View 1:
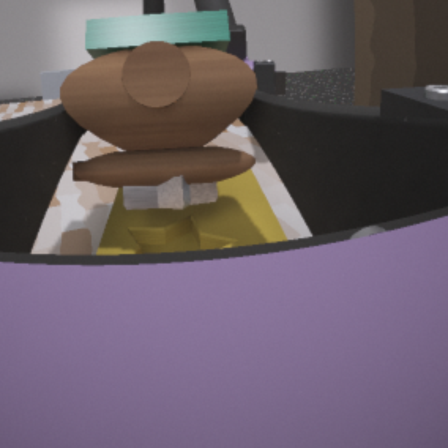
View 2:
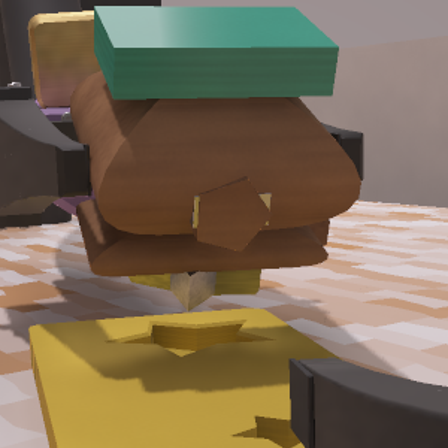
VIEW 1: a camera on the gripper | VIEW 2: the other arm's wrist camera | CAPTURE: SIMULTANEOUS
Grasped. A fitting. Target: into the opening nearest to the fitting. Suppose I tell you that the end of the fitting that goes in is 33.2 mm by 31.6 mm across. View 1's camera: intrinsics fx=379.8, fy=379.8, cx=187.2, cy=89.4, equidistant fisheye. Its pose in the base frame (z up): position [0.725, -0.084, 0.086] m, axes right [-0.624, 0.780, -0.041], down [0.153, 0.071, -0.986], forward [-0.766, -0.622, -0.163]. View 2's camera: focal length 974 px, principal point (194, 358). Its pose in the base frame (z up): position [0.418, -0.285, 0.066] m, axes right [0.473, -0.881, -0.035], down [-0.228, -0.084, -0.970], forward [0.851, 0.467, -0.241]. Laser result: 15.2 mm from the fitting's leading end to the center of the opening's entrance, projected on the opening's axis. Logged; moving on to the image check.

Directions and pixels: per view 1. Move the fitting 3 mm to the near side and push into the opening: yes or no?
No. Tilt the fitting's top 21° to the near side, pivoting on its bottom. Then make that move, and push it straight in.
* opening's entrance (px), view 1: (173, 244)
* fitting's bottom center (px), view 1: (168, 204)
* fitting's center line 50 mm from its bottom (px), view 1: (160, 66)
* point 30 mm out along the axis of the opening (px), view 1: (169, 168)
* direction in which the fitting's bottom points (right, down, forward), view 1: [0.07, 0.98, -0.19]
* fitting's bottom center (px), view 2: (195, 279)
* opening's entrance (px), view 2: (191, 334)
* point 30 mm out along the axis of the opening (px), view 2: (187, 220)
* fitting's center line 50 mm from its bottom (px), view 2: (208, 88)
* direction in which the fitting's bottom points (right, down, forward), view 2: [-0.06, 0.83, 0.56]
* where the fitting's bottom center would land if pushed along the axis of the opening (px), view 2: (197, 336)
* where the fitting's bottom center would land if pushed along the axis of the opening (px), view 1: (171, 240)
